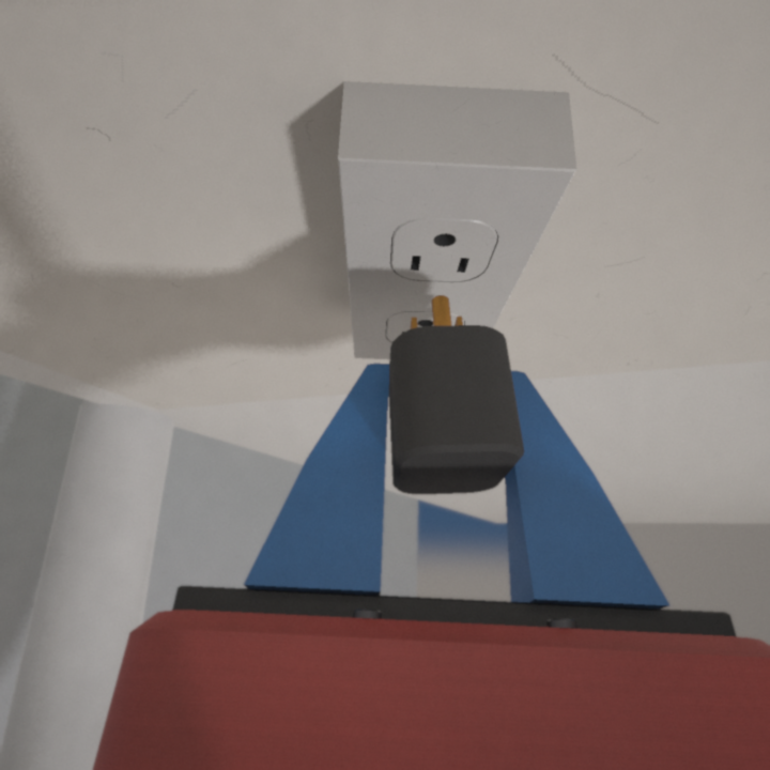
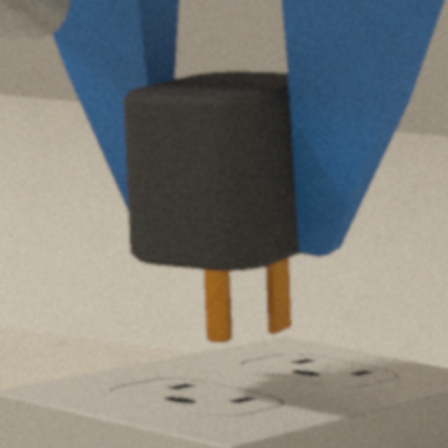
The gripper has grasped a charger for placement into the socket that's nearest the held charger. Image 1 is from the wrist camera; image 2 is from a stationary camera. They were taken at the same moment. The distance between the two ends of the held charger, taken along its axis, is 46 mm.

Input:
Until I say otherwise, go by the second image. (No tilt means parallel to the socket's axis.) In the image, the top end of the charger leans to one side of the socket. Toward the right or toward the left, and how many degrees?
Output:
Toward the left, 7°
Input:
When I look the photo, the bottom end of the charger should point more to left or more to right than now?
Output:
left
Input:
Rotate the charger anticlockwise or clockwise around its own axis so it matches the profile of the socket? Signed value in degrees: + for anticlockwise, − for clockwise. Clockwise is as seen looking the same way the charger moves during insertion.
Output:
0
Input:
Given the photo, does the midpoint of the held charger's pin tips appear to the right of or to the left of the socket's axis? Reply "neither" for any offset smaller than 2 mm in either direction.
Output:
right
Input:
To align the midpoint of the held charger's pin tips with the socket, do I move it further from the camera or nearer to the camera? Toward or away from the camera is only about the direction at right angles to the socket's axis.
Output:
nearer
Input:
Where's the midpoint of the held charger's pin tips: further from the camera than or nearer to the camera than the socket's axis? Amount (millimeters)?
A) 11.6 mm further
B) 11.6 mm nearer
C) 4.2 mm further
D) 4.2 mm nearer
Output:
A
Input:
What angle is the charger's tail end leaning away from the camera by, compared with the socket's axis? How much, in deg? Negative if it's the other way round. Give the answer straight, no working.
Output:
-4
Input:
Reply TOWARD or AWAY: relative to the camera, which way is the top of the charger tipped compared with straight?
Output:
TOWARD
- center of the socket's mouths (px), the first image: (441, 253)
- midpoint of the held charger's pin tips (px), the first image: (437, 311)
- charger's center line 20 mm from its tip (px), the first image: (443, 376)
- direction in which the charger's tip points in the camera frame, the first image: [-0.04, -0.90, 0.44]
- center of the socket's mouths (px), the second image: (197, 396)
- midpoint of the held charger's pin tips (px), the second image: (235, 333)
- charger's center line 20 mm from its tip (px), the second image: (231, 226)
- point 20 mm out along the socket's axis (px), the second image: (207, 285)
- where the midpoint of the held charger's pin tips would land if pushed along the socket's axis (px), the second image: (230, 388)
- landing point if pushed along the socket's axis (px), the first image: (437, 279)
